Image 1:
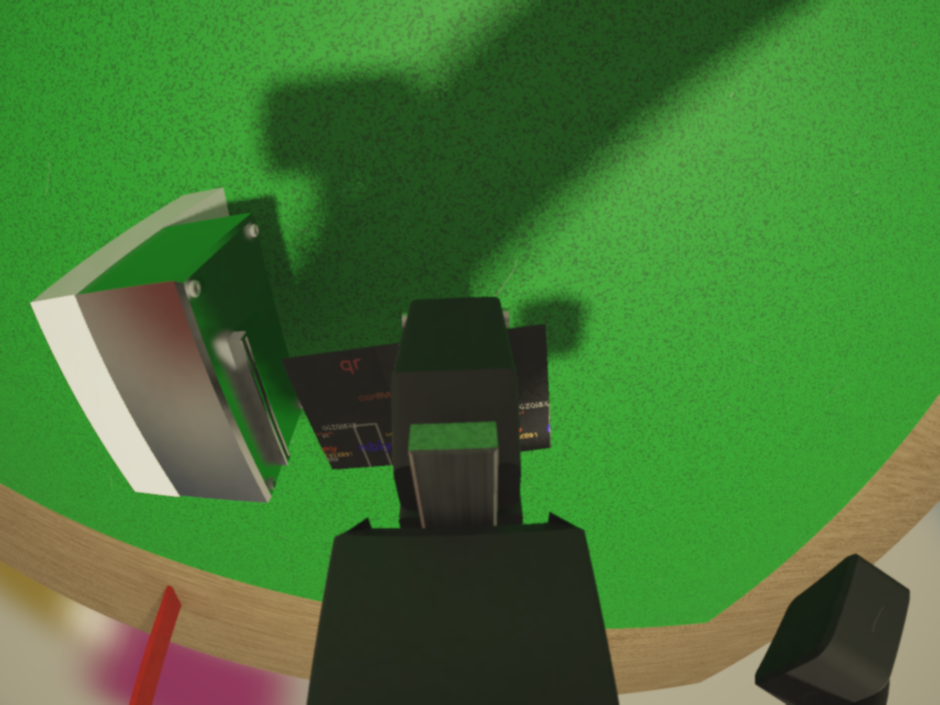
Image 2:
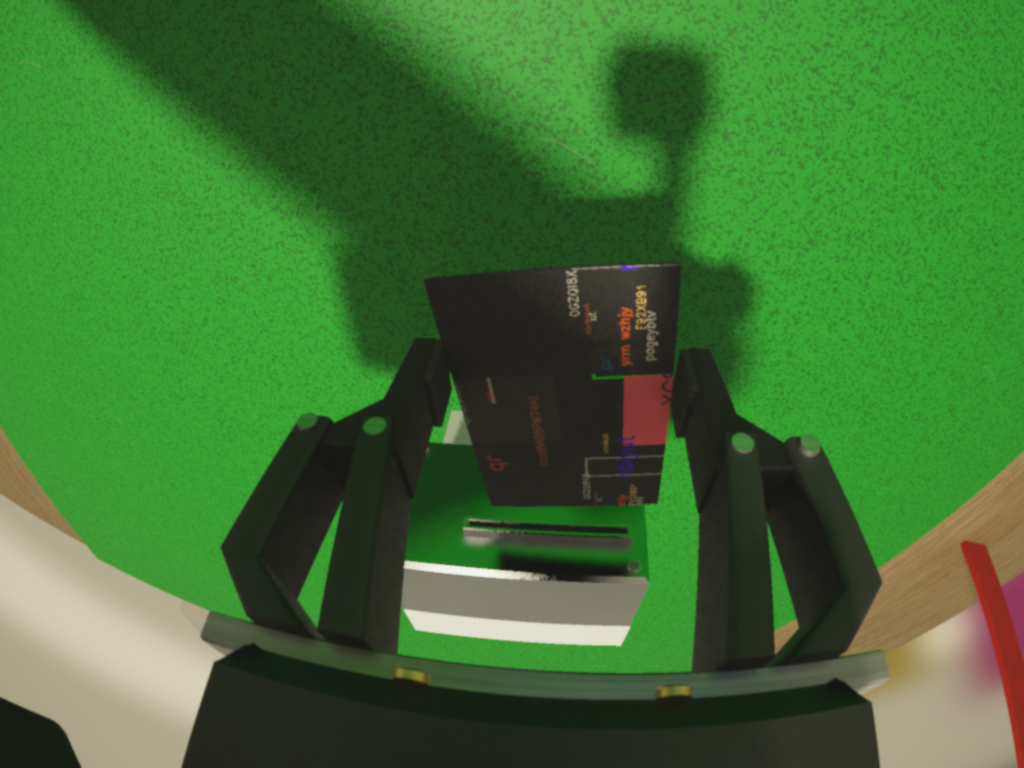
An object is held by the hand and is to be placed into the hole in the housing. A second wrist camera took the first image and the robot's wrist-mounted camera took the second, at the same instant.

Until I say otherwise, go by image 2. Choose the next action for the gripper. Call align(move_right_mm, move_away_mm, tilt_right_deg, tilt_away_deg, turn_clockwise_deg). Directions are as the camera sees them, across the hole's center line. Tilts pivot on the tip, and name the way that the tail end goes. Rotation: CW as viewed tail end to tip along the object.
align(-8.0, -1.0, 6, 0, 0)
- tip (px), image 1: (308, 419)
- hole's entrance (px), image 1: (267, 404)
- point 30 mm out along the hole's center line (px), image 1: (346, 403)
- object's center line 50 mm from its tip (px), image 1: (443, 405)
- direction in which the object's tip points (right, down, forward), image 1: [-0.99, 0.13, 0.06]
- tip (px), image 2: (574, 505)
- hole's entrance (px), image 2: (548, 527)
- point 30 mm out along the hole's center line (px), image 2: (550, 476)
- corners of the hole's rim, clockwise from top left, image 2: (469, 519), (627, 528), (627, 533), (469, 525)
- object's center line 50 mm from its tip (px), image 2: (563, 394)
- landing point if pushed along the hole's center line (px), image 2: (571, 526)
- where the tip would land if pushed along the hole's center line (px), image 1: (274, 419)
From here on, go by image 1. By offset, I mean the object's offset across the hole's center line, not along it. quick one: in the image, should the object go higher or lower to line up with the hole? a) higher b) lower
a
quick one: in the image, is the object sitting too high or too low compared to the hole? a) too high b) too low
b
